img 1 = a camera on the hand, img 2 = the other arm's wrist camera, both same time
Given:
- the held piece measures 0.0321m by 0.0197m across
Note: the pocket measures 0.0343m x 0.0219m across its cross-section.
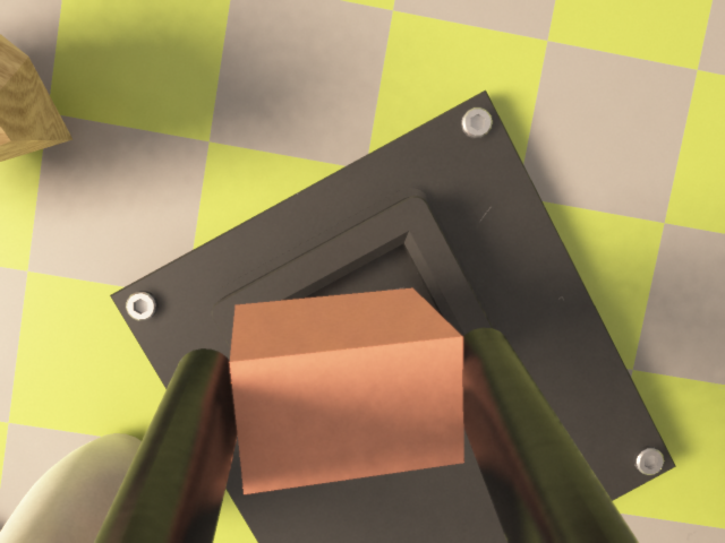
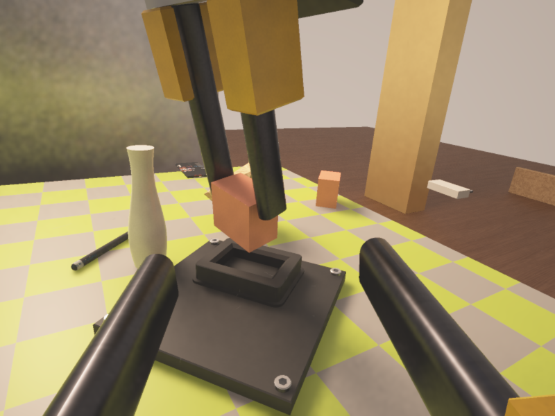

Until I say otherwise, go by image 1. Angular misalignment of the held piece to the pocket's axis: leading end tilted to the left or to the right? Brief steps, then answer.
Leading end at (329, 348)
20 mm back along its center line: (345, 392)
If it were straight, that would be at (328, 377)
The difference has a component of 17.0 px to the right
At about 6.62 px/mm, that's 17.0 / 6.62 = 2.6 mm
Its tail end leans asin(2.6 / 20) = 7° that way, so its leading end points to the left
Answer: left
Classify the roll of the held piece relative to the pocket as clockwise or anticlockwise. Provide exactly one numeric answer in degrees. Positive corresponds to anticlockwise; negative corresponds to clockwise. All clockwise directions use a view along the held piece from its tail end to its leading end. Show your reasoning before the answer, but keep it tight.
Across its leading end, its midline runs from (240, 357) to (414, 338)
Matched to the pocket, that would run from (252, 391) to (405, 305)
So it's rolled about 25° clockwise
Answer: -25
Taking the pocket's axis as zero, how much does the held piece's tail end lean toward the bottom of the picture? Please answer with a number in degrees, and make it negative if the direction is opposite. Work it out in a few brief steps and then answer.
Leading end at (329, 348)
20 mm back along its center line: (345, 392)
If it were straight, that would be at (328, 377)
The difference has a component of 16.6 px toward the bottom of the picture
At about 6.46 px/mm, that's 16.6 / 6.46 = 2.6 mm
Its tail end leans asin(2.6 / 20) = 7° that way, so its leading end points toward the top of the picture
Answer: 7
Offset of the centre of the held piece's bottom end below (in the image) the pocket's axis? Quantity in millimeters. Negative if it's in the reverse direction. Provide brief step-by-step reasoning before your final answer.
Leading end at (329, 348), pocket at (357, 329)
Gap along the axis ≈ 15.1 mm
Pushed straight in, it lands at (330, 332)
Its miss has a component of 2.6 px toward the bottom of the picture
Scale that way ≈ 4.74 px/mm
Offset = 2.6 / 4.74 = 0.5 mm
Answer: 0.5
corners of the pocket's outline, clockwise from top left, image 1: (259, 323), (405, 243), (454, 335), (310, 413)
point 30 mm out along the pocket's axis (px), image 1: (364, 364)
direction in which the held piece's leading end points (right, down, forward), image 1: [-0.17, -0.22, 0.96]
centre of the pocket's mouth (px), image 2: (250, 259)
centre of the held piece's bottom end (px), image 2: (244, 231)
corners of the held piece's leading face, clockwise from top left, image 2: (213, 225), (241, 213), (277, 238), (249, 252)
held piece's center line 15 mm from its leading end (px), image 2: (244, 208)
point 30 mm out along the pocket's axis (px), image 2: (252, 209)
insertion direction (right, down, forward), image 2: [-0.06, 0.93, 0.36]
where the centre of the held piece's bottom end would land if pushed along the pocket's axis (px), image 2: (244, 255)
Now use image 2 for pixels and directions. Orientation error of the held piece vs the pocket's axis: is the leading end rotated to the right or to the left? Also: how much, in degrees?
2° right
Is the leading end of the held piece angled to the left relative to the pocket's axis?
no
